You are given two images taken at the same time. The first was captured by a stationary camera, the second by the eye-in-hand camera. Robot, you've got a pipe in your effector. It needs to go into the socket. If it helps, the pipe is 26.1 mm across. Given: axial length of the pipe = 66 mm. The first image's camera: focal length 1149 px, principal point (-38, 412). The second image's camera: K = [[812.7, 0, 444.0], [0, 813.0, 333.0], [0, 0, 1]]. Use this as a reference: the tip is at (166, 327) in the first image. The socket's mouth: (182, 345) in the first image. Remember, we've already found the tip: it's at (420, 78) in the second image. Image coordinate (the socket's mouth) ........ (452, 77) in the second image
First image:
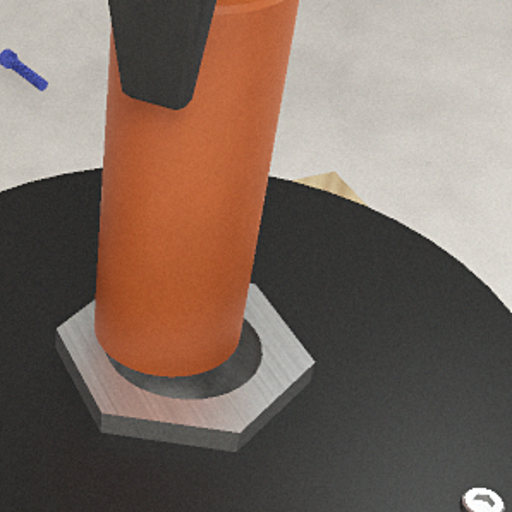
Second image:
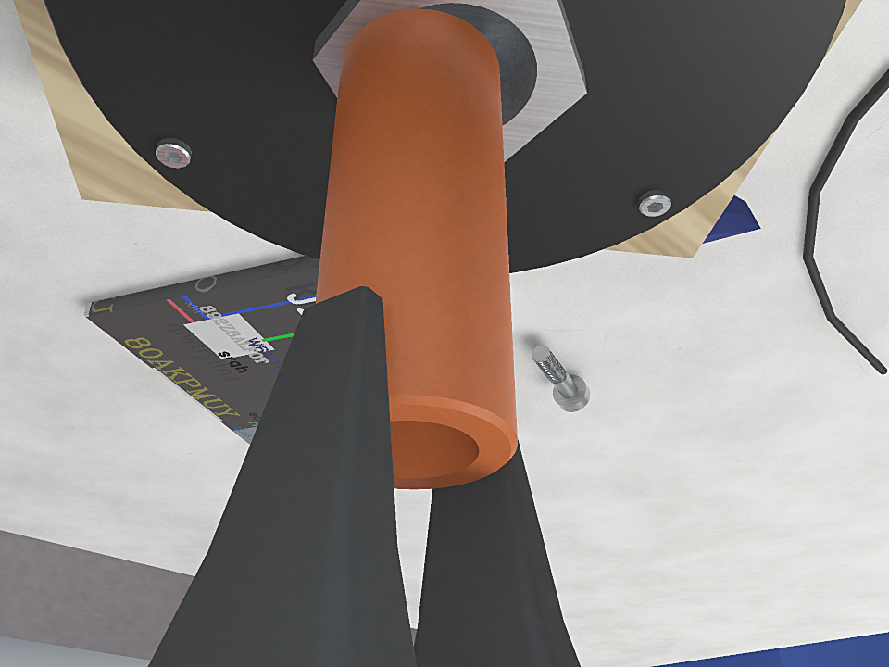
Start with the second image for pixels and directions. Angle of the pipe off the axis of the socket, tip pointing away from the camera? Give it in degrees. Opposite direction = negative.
0

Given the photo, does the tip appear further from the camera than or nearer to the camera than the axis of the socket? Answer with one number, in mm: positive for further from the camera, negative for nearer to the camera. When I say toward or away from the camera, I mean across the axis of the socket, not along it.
0.2

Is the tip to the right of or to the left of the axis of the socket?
Left

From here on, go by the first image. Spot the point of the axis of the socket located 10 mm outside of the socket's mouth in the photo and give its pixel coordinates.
(188, 301)

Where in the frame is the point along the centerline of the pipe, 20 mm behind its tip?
(177, 236)

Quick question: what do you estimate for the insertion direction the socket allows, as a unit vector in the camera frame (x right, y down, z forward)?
[0.04, 0.71, 0.71]

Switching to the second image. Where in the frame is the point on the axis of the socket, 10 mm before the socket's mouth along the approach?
(452, 119)

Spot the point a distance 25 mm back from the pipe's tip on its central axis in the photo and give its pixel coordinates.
(417, 192)

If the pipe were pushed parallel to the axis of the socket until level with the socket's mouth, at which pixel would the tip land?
(420, 77)

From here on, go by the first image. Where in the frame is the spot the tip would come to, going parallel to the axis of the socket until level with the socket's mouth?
(166, 327)

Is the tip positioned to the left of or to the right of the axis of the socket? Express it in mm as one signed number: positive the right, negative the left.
-3.2

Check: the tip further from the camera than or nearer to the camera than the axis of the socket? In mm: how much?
4.2 mm further

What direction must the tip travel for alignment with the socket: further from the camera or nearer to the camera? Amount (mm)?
4.2 mm nearer
